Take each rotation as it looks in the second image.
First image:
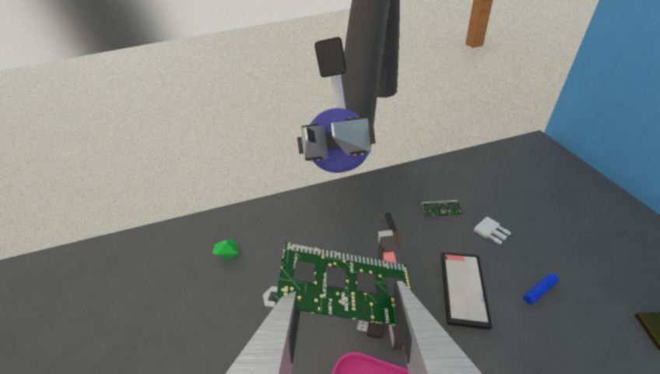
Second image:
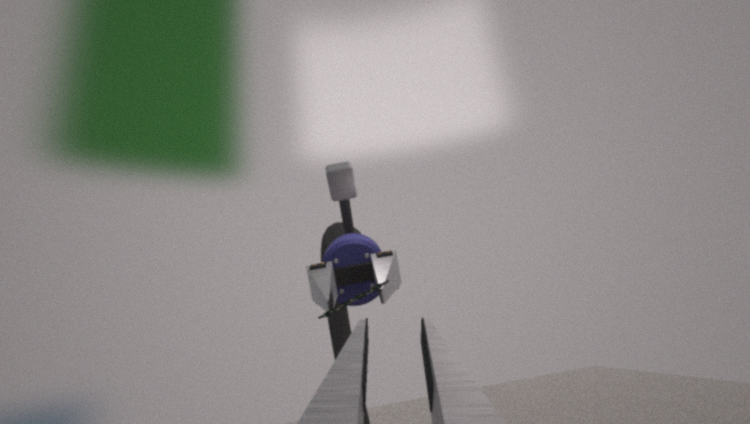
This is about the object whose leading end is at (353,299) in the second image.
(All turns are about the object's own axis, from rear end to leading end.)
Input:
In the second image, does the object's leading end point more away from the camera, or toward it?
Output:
Toward
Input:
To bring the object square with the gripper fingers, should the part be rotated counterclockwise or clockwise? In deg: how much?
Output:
Clockwise, 17°
